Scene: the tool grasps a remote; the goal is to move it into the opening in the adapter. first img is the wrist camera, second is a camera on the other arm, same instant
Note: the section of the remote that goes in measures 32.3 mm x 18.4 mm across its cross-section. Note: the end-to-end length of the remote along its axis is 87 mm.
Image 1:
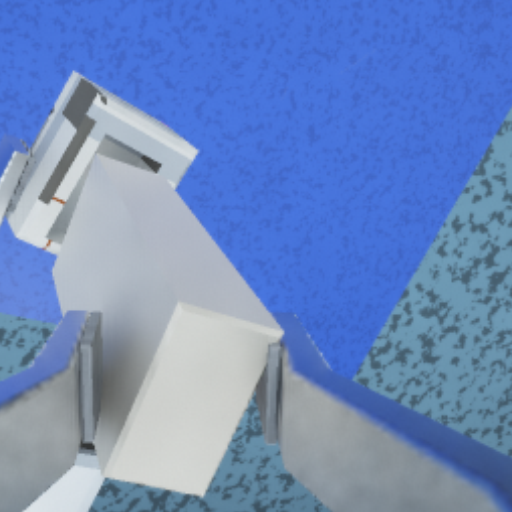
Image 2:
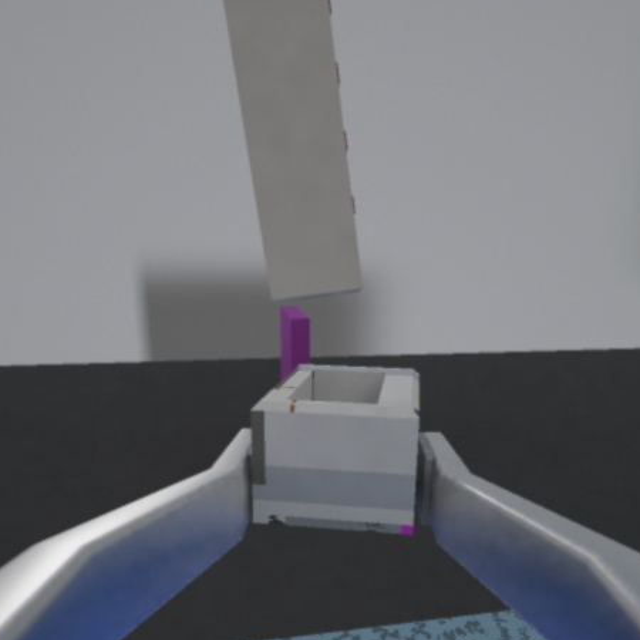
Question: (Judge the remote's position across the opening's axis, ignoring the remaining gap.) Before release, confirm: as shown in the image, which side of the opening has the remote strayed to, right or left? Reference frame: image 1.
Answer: Left
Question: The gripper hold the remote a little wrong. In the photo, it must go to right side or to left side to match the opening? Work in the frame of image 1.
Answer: Right side
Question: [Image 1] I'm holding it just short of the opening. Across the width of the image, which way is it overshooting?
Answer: To the left.
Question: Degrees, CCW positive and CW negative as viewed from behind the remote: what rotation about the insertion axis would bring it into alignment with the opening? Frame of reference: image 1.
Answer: -10.2°
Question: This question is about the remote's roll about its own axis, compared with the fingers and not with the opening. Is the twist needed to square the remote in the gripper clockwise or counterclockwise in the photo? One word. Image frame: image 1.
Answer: counterclockwise
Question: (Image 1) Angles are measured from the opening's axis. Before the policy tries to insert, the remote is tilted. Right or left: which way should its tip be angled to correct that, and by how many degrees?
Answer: Left, 7.7 degrees
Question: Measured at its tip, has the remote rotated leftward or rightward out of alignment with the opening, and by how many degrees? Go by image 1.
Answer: Rightward, 7.7°
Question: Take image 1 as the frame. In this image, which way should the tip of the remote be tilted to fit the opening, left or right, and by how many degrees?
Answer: Left, 7.7 degrees
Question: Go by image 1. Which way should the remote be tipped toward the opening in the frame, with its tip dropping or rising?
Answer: rising
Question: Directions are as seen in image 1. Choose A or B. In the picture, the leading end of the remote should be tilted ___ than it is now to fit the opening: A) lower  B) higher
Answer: B
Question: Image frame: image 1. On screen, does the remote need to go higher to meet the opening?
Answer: No
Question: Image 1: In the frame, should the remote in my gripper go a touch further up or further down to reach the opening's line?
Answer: down
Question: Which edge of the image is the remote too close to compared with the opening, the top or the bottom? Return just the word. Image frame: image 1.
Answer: top
